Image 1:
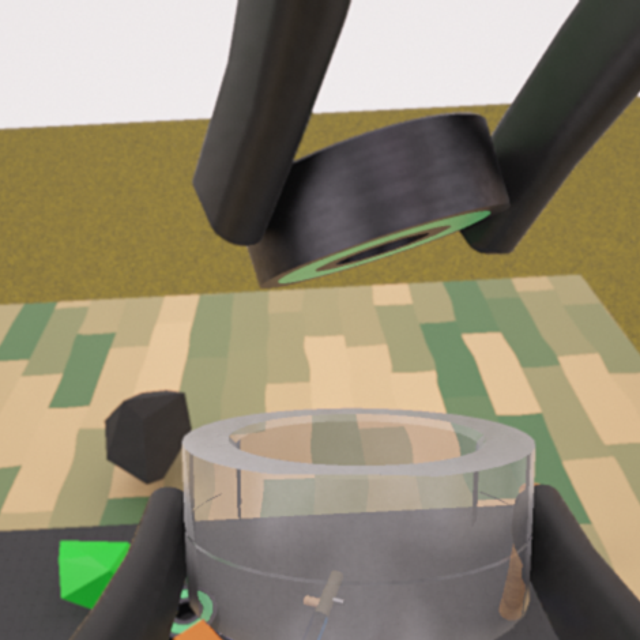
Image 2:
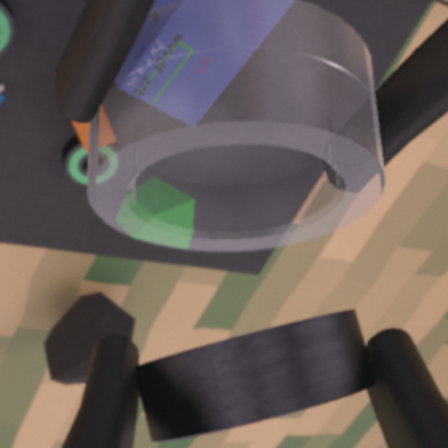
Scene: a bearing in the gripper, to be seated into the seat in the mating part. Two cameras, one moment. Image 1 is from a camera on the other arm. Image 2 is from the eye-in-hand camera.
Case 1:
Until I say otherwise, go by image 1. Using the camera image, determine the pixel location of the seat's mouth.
(356, 435)

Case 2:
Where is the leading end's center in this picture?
(382, 249)

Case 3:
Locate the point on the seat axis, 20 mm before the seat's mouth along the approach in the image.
(357, 305)

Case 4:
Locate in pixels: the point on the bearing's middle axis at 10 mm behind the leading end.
(361, 179)

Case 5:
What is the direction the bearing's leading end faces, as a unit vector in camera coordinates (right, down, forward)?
[0.30, 0.95, 0.09]

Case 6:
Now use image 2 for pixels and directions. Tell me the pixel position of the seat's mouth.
(235, 198)

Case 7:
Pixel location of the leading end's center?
(243, 339)

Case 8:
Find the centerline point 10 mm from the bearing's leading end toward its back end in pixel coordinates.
(260, 401)

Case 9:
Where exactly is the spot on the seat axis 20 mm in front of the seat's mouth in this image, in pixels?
(239, 304)

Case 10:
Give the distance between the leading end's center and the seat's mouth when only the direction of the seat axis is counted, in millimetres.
28 mm

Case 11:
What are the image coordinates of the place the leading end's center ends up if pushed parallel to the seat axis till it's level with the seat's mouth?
(237, 182)

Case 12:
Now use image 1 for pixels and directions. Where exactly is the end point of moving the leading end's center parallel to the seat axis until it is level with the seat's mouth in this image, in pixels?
(380, 442)

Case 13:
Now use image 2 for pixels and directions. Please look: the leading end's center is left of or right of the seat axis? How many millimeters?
0 mm

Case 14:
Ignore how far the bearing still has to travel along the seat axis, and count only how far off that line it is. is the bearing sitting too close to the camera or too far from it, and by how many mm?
too close to the camera, 6 mm

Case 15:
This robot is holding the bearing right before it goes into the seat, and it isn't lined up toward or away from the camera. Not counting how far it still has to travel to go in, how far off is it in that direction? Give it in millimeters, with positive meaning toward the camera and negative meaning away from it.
+6 mm

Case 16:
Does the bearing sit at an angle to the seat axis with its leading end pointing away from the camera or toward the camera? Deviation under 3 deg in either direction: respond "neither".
Toward

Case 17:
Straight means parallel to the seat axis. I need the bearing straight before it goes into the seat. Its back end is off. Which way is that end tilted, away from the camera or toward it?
Away from the camera.
